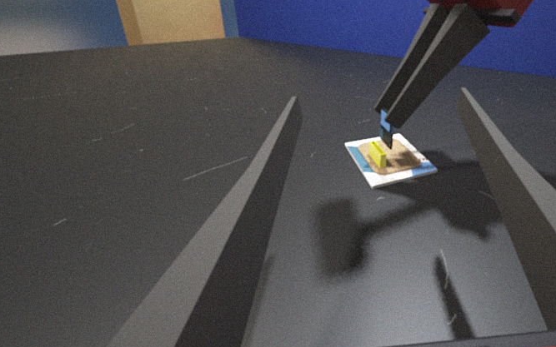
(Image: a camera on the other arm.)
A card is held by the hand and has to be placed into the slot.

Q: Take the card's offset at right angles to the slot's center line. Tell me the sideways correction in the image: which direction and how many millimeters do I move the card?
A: Left, 7.5 mm
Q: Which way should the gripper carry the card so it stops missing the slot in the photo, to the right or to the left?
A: It should carry it to the left.
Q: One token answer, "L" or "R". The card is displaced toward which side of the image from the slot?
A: R
